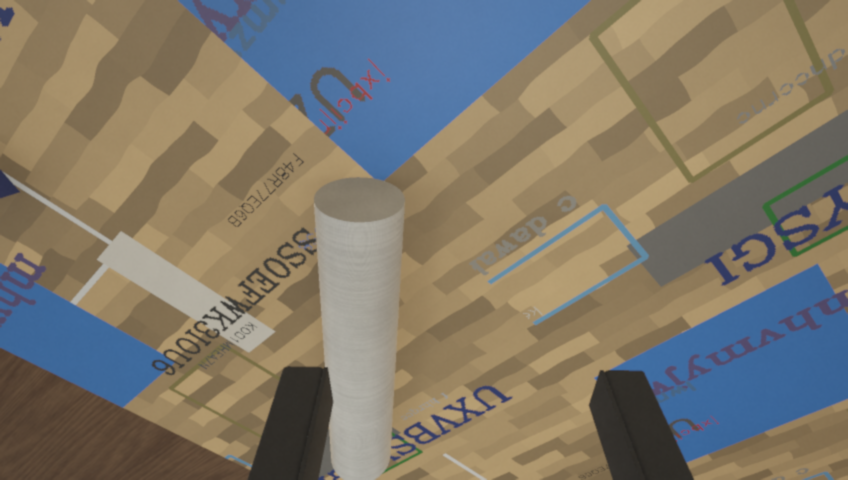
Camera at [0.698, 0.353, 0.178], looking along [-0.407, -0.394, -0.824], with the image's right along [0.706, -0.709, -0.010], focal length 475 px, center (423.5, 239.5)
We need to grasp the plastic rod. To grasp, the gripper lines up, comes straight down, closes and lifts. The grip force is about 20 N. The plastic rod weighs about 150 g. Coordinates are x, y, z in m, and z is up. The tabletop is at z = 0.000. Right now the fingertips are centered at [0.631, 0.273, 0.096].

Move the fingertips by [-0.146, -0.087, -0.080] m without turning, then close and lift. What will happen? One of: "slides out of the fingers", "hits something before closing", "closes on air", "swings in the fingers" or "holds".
holds

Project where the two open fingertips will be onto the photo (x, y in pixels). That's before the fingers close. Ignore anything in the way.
[314, 454] and [431, 455]
